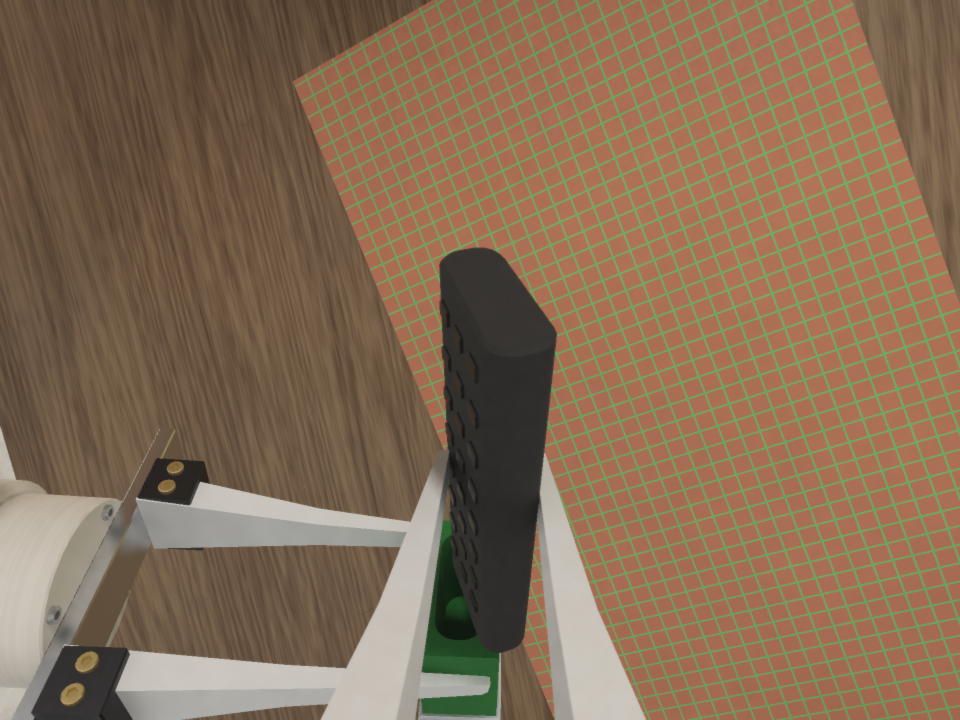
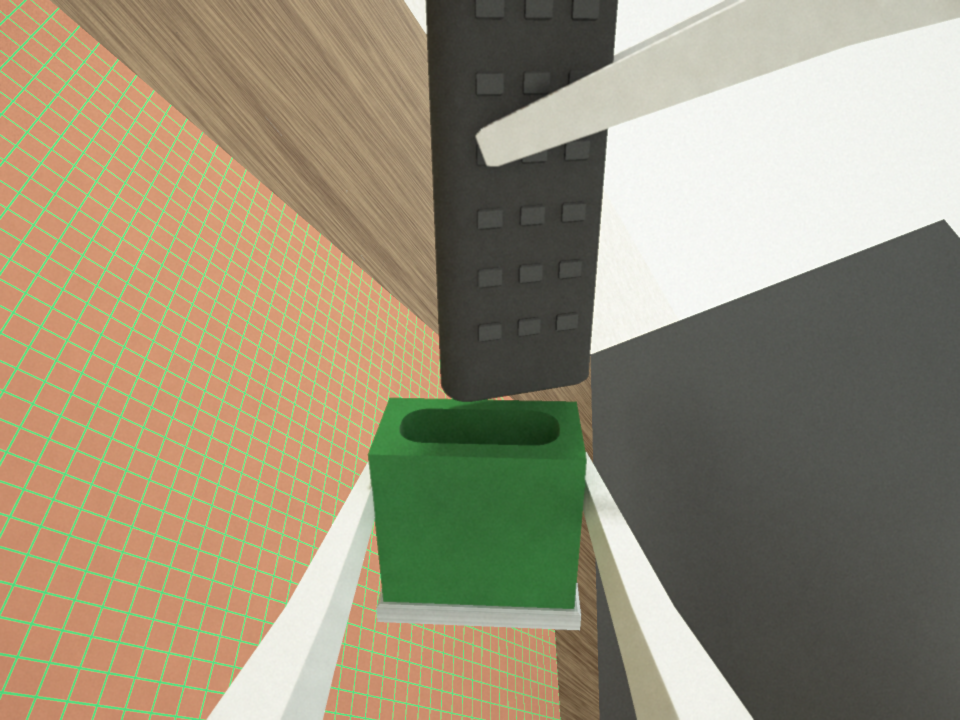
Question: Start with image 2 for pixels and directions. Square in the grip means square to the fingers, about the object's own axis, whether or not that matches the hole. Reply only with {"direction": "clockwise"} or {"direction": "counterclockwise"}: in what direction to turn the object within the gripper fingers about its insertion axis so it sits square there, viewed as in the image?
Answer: {"direction": "clockwise"}
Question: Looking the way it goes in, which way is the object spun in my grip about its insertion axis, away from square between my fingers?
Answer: Counterclockwise
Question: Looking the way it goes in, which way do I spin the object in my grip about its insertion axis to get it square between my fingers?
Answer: Clockwise
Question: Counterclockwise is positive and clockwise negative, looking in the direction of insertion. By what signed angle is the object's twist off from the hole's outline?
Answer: +20.8°
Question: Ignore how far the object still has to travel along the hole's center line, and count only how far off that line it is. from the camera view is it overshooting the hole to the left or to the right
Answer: to the right
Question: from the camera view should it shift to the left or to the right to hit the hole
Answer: to the left
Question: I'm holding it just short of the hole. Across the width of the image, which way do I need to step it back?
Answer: To the left.
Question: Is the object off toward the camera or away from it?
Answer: away
